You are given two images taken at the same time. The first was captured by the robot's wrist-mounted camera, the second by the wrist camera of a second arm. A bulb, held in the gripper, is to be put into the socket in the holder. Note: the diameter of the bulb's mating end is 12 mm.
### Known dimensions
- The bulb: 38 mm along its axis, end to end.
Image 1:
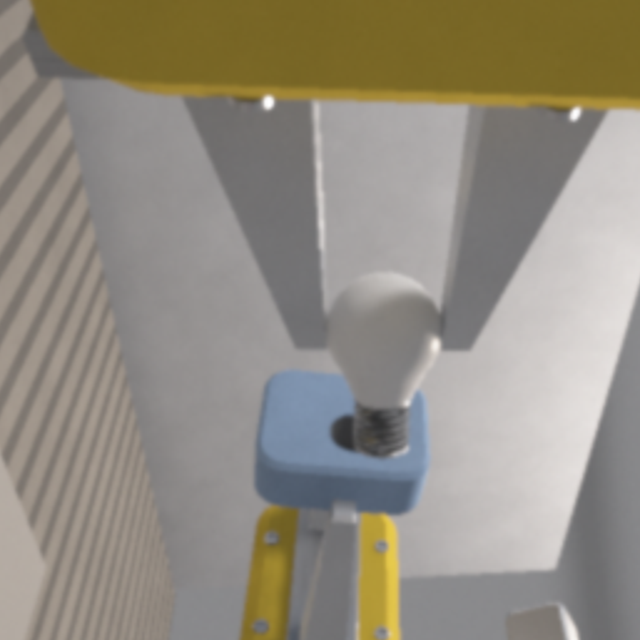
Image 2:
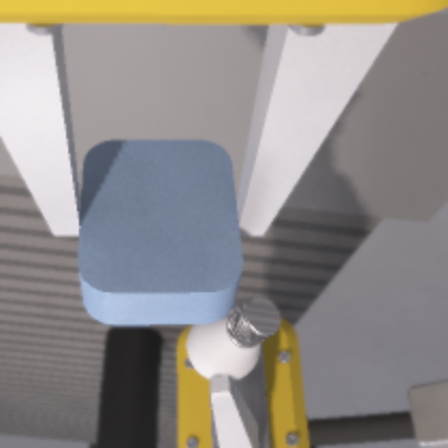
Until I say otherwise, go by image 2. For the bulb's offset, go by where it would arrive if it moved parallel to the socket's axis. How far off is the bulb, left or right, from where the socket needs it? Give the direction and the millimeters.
26 mm right
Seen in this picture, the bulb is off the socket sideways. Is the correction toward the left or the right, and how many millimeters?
Toward the left, 26 mm
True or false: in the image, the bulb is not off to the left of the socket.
True
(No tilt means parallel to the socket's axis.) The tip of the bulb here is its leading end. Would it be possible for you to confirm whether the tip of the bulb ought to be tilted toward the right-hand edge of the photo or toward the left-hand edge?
It ought to be tilted toward the left-hand edge.
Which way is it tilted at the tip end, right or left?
right
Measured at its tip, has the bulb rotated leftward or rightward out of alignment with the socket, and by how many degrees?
Rightward, 20°
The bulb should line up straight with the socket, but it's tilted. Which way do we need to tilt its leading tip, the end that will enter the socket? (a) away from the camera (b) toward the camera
a
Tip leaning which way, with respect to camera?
Toward the camera.
